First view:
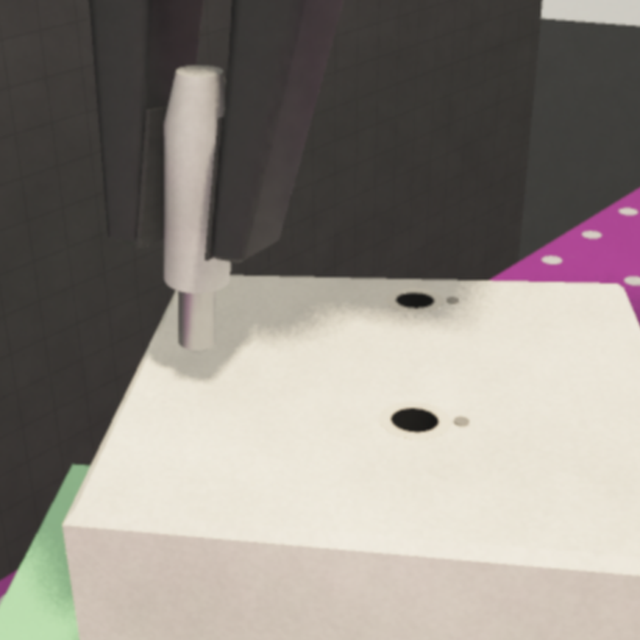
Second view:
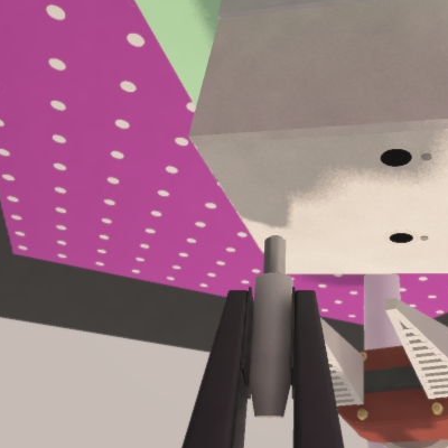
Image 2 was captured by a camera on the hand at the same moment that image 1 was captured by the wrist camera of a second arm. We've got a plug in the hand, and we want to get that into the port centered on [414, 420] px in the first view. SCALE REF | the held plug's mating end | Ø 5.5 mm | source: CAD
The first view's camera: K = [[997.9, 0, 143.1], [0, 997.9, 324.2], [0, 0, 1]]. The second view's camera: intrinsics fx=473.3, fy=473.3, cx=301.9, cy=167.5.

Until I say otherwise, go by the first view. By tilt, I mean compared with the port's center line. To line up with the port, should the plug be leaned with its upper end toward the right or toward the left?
Its upper end should be leaned toward the left.
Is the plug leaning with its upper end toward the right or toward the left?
Its upper end is leaning toward the right.
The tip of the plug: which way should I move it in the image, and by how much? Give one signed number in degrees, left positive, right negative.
-4°
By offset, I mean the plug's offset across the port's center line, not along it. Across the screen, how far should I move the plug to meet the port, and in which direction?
30.1 mm to the right
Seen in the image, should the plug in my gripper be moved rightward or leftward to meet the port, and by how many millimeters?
Rightward, 30.1 mm
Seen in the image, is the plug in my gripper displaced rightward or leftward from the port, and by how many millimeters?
Leftward, 30.1 mm
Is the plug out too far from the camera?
Yes
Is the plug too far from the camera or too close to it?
Too far from the camera, by 13.4 mm.
